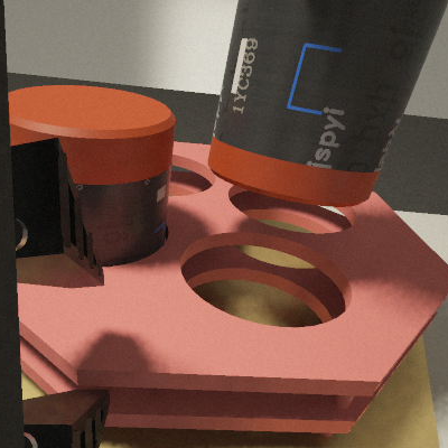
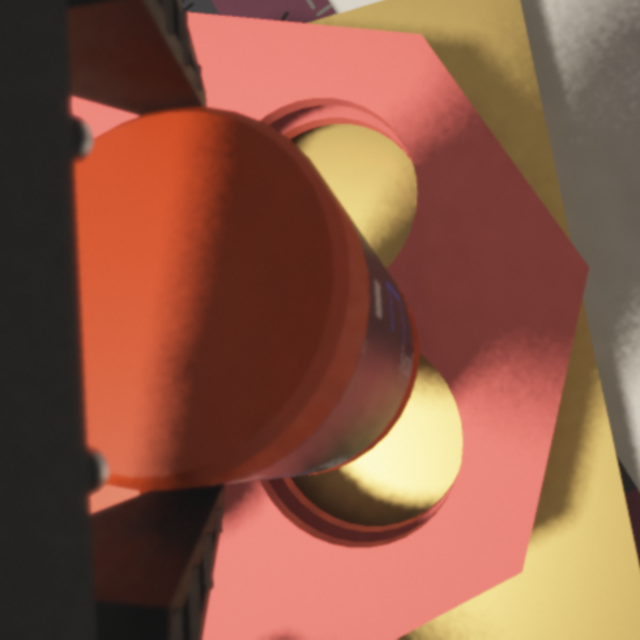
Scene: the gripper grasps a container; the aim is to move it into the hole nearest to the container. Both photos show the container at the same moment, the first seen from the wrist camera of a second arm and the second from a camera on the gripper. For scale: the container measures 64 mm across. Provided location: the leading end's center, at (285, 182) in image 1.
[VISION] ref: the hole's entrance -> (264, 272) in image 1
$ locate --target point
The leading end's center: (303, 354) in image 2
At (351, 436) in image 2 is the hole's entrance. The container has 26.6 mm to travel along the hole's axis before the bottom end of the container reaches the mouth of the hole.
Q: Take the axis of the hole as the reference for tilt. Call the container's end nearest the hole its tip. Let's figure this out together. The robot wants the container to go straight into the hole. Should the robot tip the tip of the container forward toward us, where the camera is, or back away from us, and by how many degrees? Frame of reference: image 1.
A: Back away from us, 8 degrees.
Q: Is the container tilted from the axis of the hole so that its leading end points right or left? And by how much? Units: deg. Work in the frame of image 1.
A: 1° left
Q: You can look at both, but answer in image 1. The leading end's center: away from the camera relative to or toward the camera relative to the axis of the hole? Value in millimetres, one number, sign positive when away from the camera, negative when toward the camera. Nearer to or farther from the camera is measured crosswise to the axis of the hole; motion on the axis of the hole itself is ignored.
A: 26.3
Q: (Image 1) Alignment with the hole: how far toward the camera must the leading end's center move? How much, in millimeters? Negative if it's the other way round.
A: 26.3
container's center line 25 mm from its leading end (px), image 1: (305, 112)
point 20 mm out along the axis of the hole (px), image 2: (335, 445)
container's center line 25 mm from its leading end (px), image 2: (273, 340)
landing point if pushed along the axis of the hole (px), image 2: (327, 354)
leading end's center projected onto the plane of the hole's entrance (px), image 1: (268, 242)
